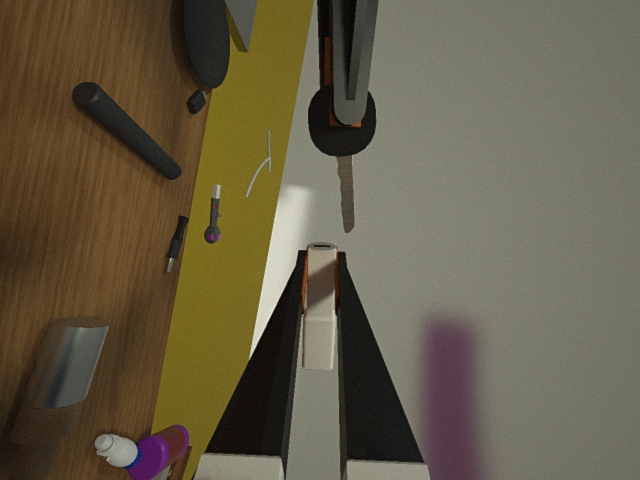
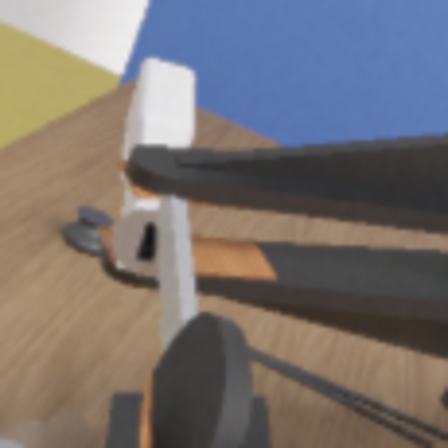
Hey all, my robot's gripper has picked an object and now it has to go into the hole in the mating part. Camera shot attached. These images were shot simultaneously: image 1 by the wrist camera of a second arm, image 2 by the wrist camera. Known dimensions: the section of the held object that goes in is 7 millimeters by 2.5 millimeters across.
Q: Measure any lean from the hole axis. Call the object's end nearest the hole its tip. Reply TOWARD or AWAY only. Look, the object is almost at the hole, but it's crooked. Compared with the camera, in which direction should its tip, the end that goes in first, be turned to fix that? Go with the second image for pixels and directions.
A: AWAY
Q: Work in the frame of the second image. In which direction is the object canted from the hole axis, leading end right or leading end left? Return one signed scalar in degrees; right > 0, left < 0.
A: -4
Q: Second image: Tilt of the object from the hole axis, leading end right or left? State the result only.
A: Left
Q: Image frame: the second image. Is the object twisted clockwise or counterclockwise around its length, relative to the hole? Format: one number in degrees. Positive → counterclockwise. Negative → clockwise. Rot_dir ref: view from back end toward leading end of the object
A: -11
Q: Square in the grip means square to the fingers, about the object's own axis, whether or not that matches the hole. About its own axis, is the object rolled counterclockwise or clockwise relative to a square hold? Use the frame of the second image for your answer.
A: Clockwise
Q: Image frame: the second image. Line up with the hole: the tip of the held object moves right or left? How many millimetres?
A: Left, 2.5 mm
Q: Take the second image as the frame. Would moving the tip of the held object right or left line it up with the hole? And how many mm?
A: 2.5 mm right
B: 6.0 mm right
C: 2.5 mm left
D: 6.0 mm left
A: C
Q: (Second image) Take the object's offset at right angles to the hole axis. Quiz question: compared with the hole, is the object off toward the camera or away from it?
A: Toward it
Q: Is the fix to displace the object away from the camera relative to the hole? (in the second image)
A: Yes
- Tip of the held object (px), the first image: [347, 231]
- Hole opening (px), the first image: [322, 246]
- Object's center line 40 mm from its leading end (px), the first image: [342, 138]
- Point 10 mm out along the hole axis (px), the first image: [322, 225]
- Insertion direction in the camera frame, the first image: [-0.03, 0.96, 0.28]
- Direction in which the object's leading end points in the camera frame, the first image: [0.09, 0.92, 0.37]
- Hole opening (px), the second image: [149, 242]
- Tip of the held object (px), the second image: [167, 204]
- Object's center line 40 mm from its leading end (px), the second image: [182, 386]
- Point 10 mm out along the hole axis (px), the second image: [147, 273]
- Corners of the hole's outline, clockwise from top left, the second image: [146, 220], [165, 225], [152, 263], [134, 259]
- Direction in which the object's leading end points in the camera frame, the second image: [-0.05, -0.69, 0.72]
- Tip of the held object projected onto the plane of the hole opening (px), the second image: [168, 184]
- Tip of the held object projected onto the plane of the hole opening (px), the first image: [346, 247]
